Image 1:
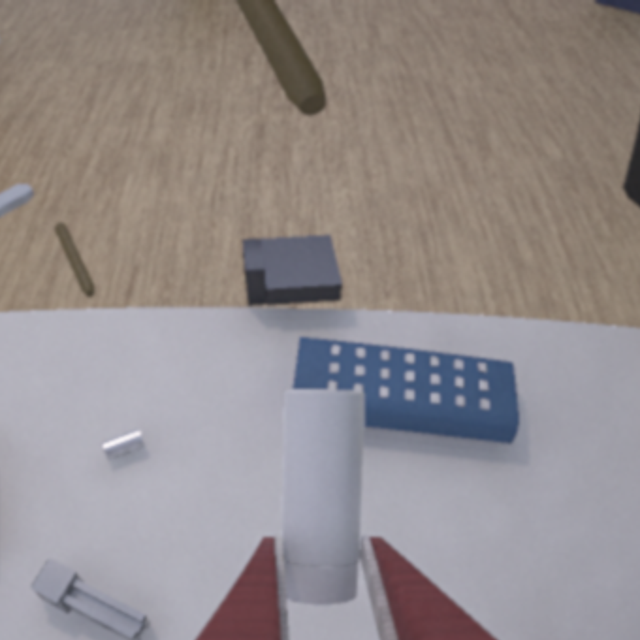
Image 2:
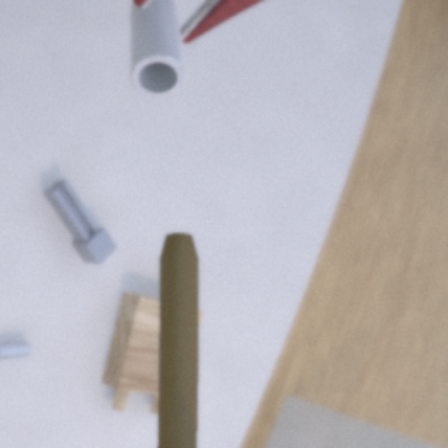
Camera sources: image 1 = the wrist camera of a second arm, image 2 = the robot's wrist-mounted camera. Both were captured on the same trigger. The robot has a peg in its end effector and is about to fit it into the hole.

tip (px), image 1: (313, 105)
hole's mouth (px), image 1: (324, 391)
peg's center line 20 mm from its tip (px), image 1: (281, 46)
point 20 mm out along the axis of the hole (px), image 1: (324, 284)
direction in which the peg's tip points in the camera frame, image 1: [0.26, 0.92, -0.28]
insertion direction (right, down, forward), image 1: [-0.02, 1.00, 0.05]
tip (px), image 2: (179, 236)
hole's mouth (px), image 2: (158, 77)
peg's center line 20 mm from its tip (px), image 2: (178, 333)
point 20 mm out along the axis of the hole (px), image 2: (160, 123)
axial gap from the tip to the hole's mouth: 56.4 mm
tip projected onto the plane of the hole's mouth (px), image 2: (168, 77)
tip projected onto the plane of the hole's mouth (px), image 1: (314, 390)
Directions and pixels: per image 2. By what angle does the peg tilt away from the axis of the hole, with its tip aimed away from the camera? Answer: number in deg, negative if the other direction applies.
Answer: -25
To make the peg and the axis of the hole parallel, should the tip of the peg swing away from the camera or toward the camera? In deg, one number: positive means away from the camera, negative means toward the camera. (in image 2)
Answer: +25
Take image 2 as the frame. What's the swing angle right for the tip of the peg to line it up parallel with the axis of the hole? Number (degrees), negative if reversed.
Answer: -2
